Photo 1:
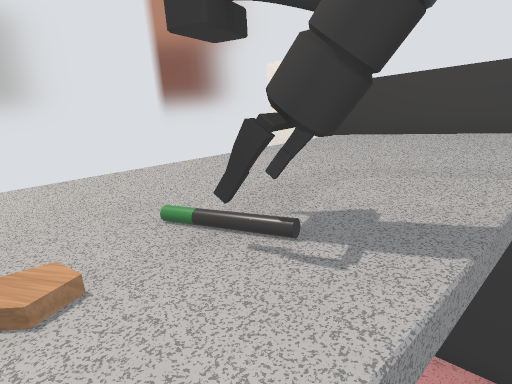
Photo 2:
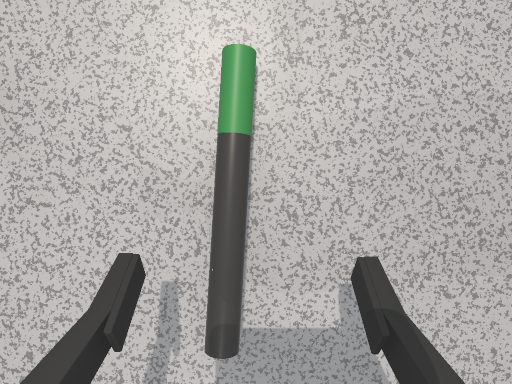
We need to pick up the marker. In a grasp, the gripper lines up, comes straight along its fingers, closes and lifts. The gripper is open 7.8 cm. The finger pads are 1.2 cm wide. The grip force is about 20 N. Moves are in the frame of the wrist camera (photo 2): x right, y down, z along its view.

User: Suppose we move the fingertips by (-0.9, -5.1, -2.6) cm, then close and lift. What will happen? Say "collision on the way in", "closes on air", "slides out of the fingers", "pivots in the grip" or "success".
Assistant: closes on air

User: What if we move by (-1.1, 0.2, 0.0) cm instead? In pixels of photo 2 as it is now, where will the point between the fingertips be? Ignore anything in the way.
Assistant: (220, 270)

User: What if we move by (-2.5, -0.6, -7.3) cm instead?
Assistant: (62, 342)

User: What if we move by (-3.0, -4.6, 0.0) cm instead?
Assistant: (167, 142)
